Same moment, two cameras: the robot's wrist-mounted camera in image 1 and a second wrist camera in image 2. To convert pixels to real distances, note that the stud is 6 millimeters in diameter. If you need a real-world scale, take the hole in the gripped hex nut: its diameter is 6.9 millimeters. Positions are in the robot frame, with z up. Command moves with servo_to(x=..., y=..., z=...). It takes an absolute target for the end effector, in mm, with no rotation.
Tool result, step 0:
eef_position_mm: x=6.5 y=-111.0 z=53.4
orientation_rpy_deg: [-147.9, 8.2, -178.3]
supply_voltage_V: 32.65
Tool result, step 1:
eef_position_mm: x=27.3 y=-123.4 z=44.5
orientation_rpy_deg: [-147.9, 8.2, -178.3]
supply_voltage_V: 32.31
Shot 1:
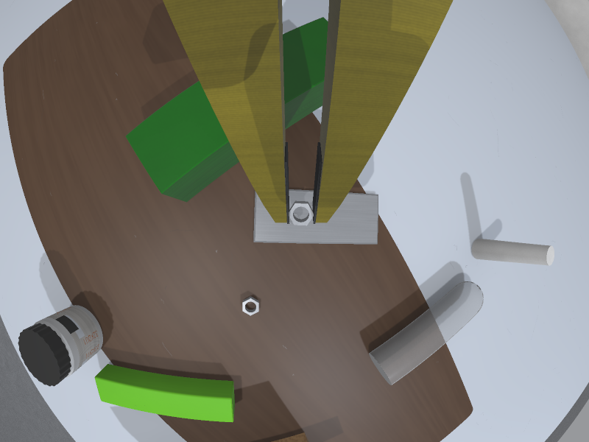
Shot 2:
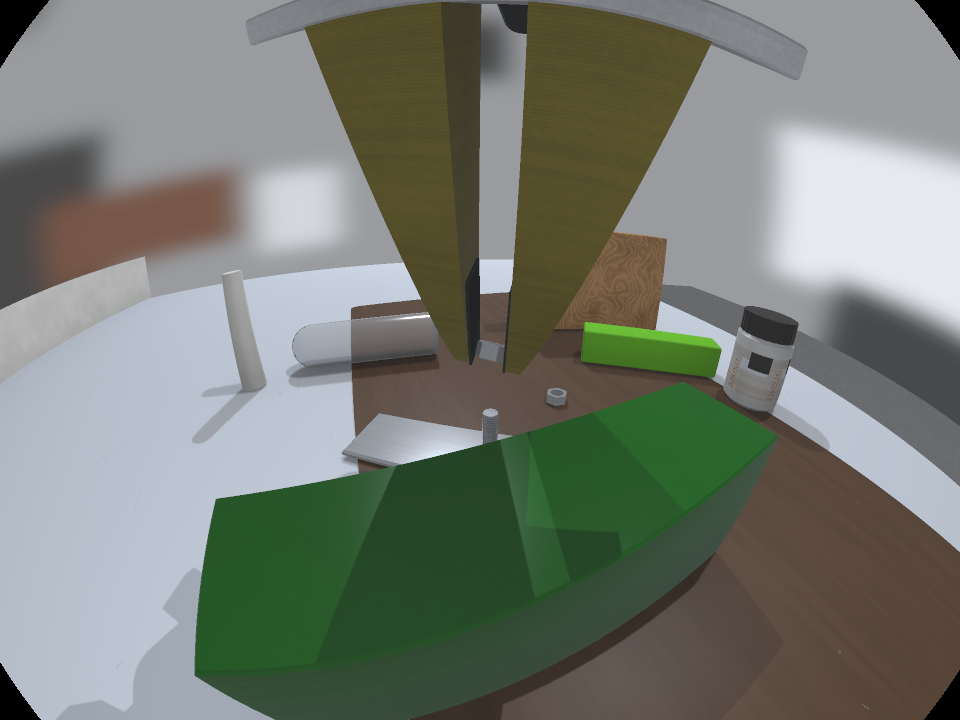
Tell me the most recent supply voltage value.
32.31 V
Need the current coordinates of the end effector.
x=27.3 y=-123.4 z=44.5
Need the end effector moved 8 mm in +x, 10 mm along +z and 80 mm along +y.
servo_to(x=35.3, y=-43.4, z=54.5)
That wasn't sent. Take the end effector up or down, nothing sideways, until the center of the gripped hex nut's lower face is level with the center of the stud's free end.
servo_to(x=27.3, y=-123.4, z=22.0)
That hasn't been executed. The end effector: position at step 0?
x=6.5 y=-111.0 z=53.4
